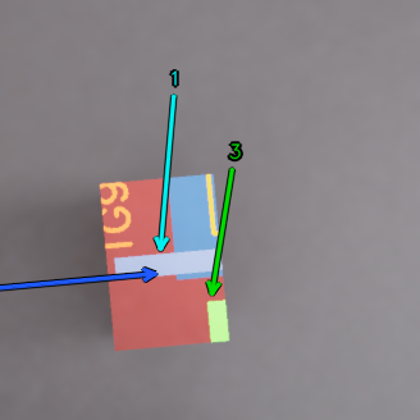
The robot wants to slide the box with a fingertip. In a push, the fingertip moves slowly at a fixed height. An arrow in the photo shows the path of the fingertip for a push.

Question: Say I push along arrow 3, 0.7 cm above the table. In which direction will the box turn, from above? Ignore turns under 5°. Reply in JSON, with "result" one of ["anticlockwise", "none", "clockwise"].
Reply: {"result": "clockwise"}

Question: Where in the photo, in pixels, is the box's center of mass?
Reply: (161, 262)

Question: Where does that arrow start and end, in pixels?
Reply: From (232, 169) to (212, 293)
